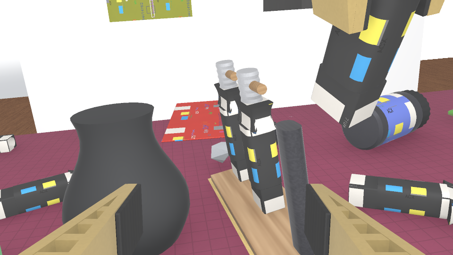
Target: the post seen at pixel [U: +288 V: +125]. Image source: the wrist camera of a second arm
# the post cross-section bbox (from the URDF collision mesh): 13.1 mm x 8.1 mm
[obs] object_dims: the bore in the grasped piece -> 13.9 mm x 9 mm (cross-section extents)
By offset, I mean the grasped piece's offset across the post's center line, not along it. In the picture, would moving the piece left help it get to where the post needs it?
Yes

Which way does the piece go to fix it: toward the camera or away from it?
Away from the camera, 12 mm.

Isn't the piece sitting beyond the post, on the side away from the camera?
No

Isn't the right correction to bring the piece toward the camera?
No

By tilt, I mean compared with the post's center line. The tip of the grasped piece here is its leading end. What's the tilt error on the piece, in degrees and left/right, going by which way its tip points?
15.7° left

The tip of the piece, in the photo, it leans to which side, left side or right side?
left

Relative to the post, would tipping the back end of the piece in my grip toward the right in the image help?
No

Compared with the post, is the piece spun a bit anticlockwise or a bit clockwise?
anticlockwise

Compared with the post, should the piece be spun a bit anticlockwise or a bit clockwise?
clockwise

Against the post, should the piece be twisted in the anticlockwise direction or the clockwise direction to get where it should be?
clockwise

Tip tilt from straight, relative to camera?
24.7° away from the camera.

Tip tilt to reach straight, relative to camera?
24.7° toward the camera.

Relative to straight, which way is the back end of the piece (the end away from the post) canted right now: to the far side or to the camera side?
Camera side
